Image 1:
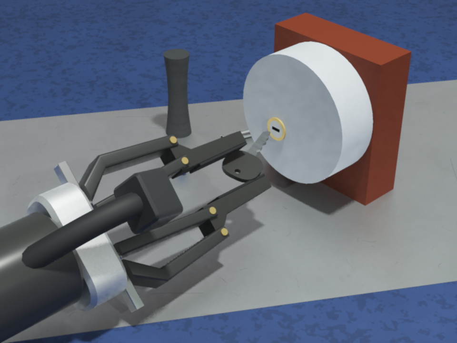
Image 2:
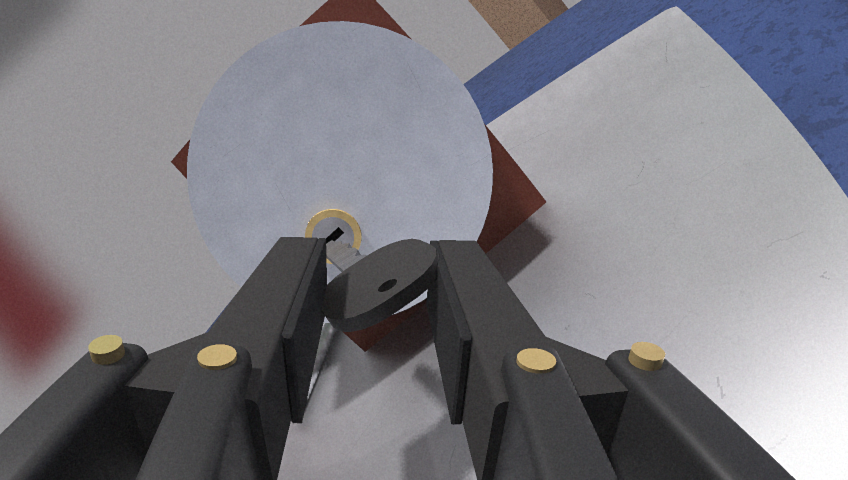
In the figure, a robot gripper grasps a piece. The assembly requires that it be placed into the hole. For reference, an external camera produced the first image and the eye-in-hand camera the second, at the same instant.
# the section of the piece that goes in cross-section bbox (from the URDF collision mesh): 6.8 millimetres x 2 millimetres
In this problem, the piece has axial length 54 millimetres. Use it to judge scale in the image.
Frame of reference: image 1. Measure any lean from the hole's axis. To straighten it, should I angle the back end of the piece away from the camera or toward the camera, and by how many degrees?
Away from the camera, 11.1 degrees

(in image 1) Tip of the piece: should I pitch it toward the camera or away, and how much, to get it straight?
Toward, 11.1°

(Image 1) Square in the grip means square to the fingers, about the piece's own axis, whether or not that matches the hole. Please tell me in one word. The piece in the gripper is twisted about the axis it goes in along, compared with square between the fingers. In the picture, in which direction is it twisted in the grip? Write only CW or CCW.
CCW

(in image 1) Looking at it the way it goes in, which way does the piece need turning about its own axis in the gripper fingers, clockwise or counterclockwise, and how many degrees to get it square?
30.4° clockwise

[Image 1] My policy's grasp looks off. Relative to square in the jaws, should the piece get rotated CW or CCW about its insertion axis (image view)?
CW

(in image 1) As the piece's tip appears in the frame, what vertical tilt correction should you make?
Tip tilted down

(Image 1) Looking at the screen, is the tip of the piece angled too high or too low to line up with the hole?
Too high

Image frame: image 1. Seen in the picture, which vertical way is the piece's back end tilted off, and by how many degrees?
Down, 17.9°

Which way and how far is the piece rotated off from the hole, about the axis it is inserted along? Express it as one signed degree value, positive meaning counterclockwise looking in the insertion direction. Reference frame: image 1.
-14.9°
